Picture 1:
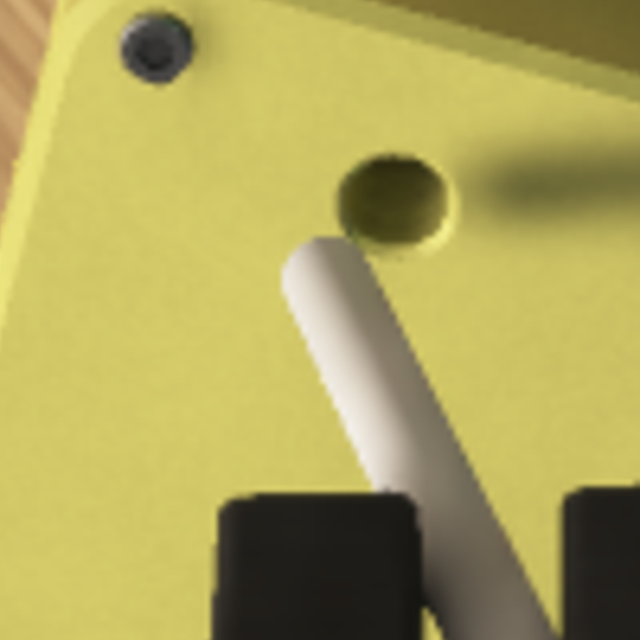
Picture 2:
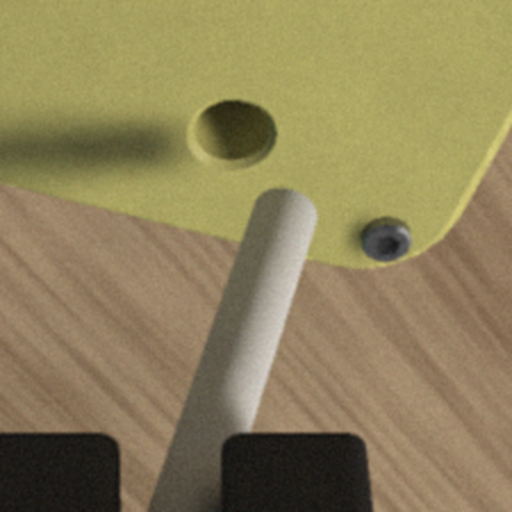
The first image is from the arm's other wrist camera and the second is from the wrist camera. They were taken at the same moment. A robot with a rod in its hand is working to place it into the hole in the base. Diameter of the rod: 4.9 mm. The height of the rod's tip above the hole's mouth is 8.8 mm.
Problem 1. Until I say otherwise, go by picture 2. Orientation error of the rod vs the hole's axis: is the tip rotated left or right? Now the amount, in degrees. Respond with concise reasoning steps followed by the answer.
Tip at (285, 213)
20 mm back along its center line: (224, 396)
If it were straight, that would be at (295, 402)
The difference has a component of 70.9 px left
At about 14.29 px/mm, that's 70.9 / 14.29 = 5.0 mm
Its rear end leans asin(5.0 / 20) = 14° that way, so its tip points right
=> 14° right
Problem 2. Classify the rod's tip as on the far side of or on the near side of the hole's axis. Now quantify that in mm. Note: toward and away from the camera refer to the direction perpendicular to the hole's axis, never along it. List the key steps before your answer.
Picture 2: tip at (285, 213), hole at (231, 135)
Picture 1: tip at (325, 275), hole at (397, 206)
Let g be the gap along the axis, d the offset away from picture 2's camera, and s the offset to the right in picture 2
s ≈ 3.9 mm
In picture 2 it looks 6.0 mm out along the axis: 0.63 g + 0.78 d - 0.01 s = 6.0
In picture 1 it looks 3.9 mm out along the axis: 0.47 g - 0.88 d + 0.1 s = 3.9
Solving: g = 8.7 mm, d = 0.7 mm
=> 0.7 mm to the far side
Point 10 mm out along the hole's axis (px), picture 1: (396, 291)
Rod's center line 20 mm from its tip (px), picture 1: (414, 460)
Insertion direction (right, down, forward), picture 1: [-0.07, -0.56, 0.83]
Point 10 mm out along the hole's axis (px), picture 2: (234, 219)
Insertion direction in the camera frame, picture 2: [0.00, -0.76, 0.64]
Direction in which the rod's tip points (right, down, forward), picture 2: [0.25, -0.74, 0.63]
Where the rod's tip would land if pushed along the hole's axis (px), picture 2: (281, 139)
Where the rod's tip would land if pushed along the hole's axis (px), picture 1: (329, 201)
